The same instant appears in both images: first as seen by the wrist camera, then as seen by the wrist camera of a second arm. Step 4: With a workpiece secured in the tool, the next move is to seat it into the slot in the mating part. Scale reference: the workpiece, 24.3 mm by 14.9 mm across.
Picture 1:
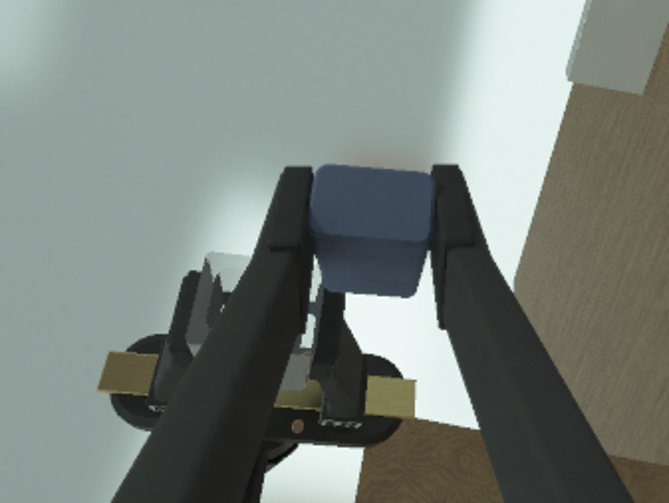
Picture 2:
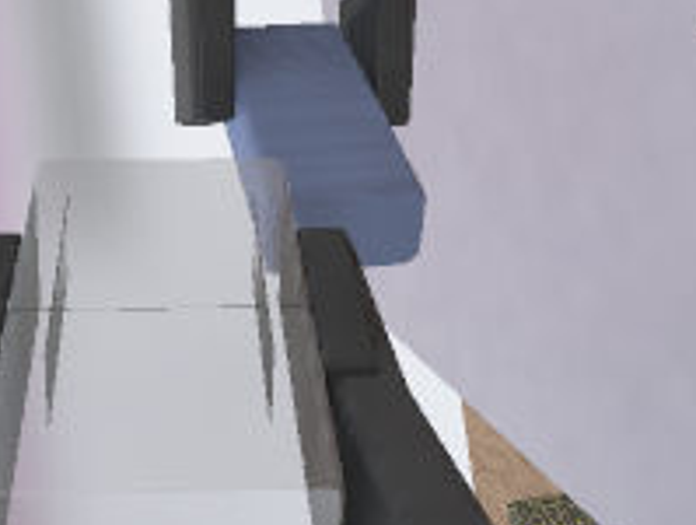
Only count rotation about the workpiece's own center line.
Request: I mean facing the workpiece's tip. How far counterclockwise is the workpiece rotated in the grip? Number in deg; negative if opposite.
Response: 6

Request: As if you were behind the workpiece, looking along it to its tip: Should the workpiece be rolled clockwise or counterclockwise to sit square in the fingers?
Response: Counterclockwise

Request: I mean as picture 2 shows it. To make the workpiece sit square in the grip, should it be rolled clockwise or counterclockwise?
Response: Clockwise

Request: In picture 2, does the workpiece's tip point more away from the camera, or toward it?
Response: Toward
